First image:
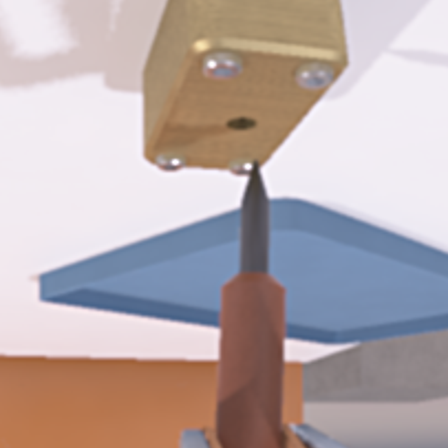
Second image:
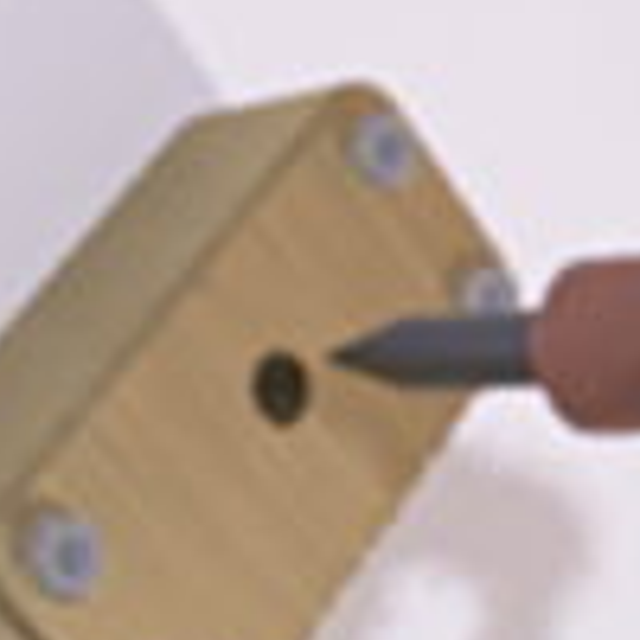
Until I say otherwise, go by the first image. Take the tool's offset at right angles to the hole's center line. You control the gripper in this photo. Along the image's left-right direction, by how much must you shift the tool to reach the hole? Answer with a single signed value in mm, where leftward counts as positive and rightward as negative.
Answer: +2.2 mm
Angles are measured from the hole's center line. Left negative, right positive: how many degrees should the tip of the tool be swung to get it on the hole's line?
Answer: -3°
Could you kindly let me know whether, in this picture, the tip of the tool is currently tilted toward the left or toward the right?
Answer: The tip is tilted toward the right.
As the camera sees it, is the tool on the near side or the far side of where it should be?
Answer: the far side
